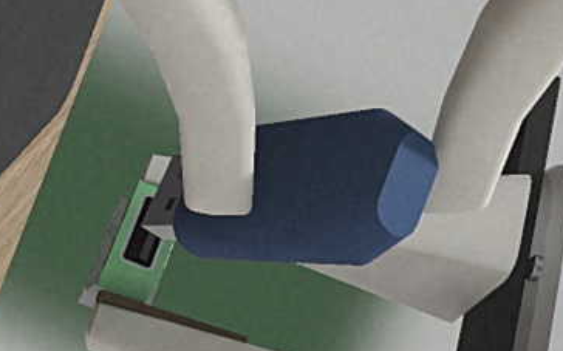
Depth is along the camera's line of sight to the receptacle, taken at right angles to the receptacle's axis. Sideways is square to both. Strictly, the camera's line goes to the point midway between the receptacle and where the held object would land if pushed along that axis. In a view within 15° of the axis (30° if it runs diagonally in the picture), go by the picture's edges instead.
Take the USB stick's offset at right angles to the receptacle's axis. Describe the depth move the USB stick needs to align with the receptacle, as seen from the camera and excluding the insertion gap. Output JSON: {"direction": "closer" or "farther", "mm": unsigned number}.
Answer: {"direction": "farther", "mm": 6}
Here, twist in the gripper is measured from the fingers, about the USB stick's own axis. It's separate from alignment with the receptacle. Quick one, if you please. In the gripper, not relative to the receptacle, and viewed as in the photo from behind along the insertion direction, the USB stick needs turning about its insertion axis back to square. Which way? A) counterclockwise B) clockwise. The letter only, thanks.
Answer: A
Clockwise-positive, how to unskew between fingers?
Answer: -28°
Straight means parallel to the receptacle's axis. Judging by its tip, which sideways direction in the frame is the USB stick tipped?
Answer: Left
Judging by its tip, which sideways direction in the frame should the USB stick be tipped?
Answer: Right
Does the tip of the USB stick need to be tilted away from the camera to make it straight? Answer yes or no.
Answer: no
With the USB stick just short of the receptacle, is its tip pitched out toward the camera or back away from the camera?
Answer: Back away from the camera
